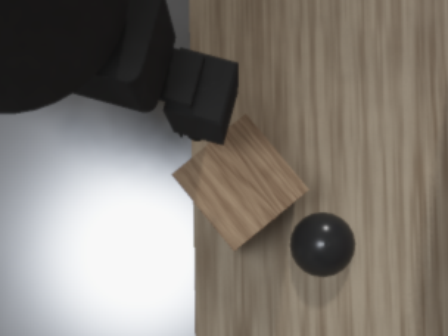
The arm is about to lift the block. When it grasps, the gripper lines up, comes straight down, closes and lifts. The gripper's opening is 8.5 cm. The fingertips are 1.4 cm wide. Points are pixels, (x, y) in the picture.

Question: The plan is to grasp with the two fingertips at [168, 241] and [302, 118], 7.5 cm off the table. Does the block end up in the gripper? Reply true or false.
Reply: false
